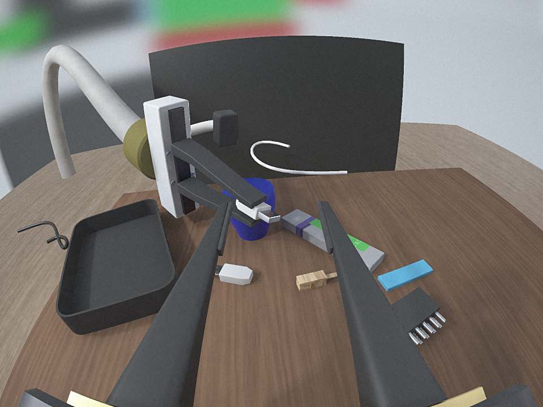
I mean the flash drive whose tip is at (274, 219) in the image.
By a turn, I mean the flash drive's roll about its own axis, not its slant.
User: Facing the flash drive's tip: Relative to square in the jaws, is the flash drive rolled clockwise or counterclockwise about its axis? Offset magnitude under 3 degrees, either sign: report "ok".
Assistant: clockwise
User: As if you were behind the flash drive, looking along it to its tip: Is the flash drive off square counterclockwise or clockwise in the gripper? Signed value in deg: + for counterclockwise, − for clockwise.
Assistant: 17.3
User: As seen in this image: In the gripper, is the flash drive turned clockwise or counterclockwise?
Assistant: clockwise
